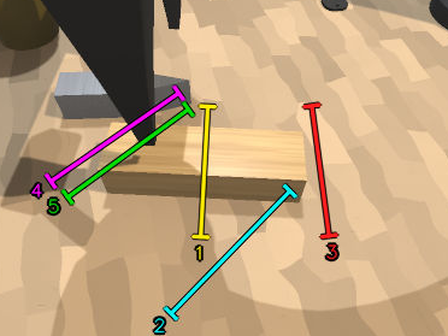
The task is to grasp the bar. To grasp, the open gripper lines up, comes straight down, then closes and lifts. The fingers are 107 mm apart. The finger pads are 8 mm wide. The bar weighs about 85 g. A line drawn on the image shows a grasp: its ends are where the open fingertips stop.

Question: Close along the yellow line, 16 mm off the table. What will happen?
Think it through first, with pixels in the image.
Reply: Open fingertips: [200, 236] and [207, 106]
Way in: clear.
The fingers overlap it by 12 mm from their tips.
Width at the pads: 39 mm
Once gripped, the pads press on it head-on.
Weight: about 85 g
Center of mass: [205, 162], 1 mm horizontally from the middle of where it's gripped
The pads can hold that.
Answer: It's held firmly, and lifts cleanly.
